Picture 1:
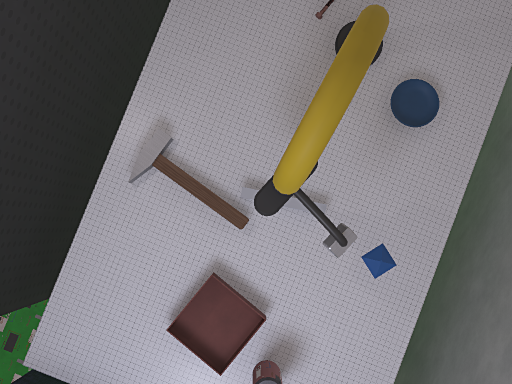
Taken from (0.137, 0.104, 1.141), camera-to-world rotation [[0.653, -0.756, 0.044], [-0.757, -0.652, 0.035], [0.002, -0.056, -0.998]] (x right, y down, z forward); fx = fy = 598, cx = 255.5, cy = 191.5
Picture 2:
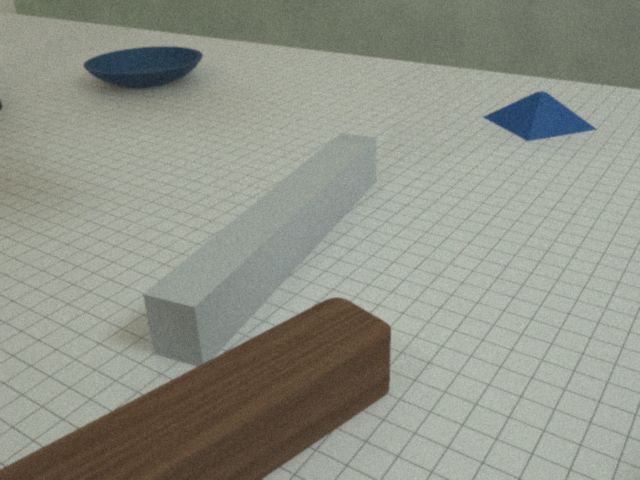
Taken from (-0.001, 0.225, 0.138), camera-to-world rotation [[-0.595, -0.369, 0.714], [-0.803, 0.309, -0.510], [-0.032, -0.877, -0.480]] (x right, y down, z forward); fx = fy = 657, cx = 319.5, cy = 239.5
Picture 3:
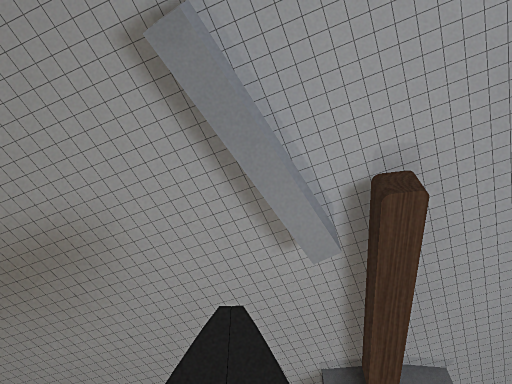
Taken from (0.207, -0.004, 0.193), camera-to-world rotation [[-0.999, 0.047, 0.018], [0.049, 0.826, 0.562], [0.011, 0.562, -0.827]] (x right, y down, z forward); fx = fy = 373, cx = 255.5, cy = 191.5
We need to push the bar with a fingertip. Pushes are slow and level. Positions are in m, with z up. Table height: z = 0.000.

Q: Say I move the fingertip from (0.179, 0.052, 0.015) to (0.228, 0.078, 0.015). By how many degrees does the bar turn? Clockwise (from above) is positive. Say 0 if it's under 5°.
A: -23
